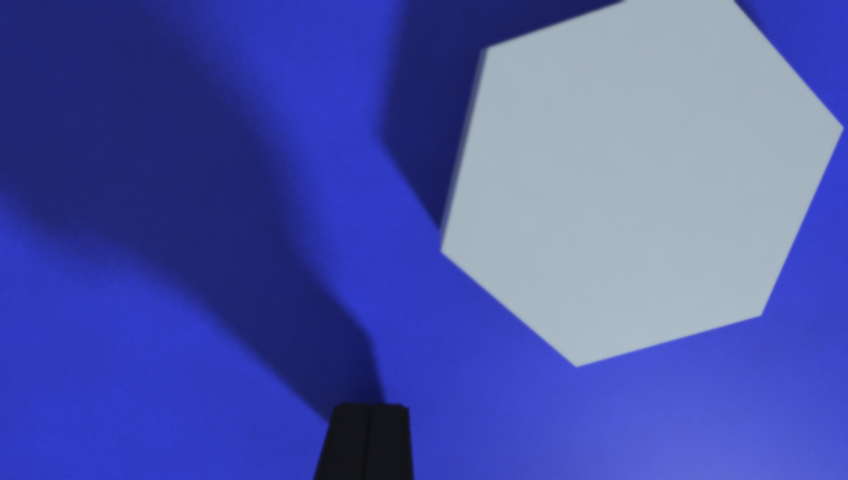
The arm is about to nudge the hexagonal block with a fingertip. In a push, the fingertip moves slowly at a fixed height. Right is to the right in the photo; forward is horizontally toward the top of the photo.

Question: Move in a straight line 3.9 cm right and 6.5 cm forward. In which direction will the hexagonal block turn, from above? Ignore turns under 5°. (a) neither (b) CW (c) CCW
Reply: b
